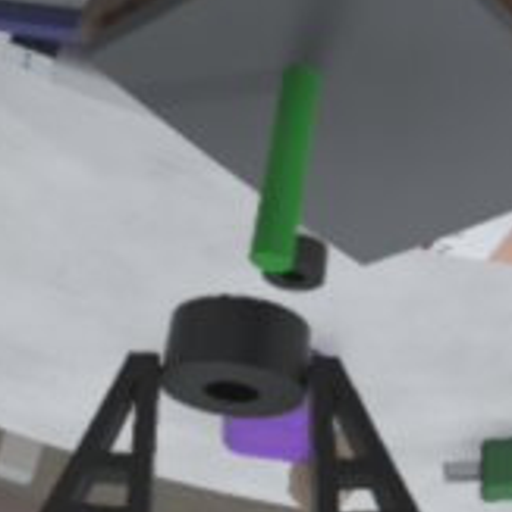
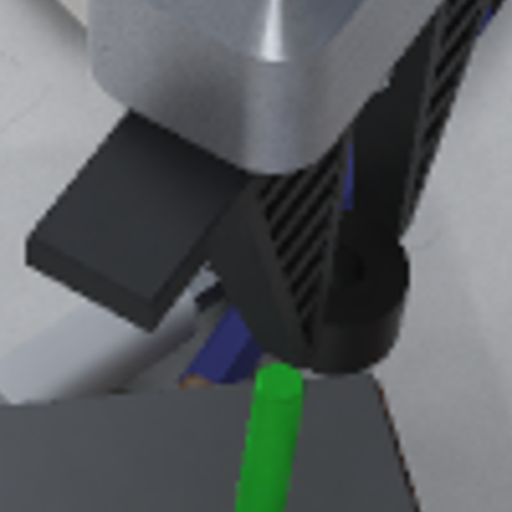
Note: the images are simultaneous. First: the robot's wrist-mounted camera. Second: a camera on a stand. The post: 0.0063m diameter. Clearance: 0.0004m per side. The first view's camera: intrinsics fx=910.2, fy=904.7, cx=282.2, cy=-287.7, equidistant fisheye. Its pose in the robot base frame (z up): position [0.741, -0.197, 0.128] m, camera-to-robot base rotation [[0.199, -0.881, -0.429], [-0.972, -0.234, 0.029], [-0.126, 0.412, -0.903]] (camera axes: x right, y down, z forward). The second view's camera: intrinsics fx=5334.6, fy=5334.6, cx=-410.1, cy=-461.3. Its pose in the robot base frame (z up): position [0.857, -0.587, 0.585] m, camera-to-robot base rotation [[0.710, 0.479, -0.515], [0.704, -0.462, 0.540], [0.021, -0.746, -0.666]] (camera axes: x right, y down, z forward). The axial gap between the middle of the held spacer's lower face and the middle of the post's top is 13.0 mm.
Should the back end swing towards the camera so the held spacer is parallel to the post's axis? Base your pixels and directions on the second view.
no
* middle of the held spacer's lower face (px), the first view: (240, 326)
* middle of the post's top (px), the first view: (269, 262)
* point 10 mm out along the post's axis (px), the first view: (259, 321)
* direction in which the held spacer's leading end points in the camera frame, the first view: [0.08, -0.39, 0.92]
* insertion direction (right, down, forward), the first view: [0.13, -0.41, 0.90]
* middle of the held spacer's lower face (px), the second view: (326, 317)
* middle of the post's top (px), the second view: (281, 381)
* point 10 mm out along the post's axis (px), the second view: (289, 330)
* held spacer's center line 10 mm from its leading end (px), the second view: (335, 267)
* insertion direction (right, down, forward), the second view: [-0.02, 0.75, 0.67]
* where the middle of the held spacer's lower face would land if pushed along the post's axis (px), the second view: (315, 384)
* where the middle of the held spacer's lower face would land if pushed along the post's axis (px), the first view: (255, 248)
